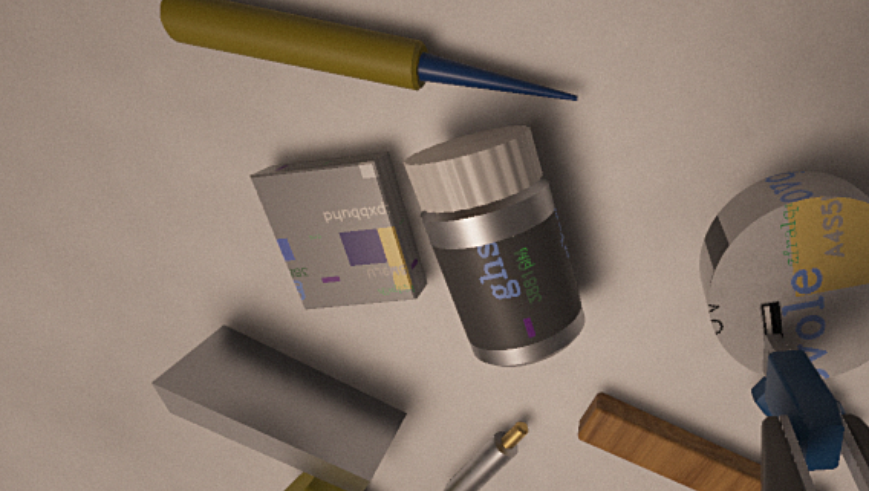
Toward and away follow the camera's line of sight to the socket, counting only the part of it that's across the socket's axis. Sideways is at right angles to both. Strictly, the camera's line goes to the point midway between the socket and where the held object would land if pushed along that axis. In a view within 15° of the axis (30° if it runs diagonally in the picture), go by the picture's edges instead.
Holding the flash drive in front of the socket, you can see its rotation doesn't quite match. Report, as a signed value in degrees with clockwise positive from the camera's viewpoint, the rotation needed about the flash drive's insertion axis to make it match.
-10 degrees

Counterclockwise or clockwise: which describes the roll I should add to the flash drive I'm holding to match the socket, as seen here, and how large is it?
Counterclockwise, 10°.

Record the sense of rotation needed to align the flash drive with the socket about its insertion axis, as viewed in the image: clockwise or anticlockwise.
anticlockwise

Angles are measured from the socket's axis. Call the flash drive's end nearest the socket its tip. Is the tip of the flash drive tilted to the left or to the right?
The tip is tilted to the left.

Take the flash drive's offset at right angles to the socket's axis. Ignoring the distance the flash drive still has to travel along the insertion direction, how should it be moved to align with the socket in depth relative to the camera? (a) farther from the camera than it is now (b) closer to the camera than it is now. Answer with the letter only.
b

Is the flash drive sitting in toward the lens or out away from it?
out

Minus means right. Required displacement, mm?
-3.4 mm
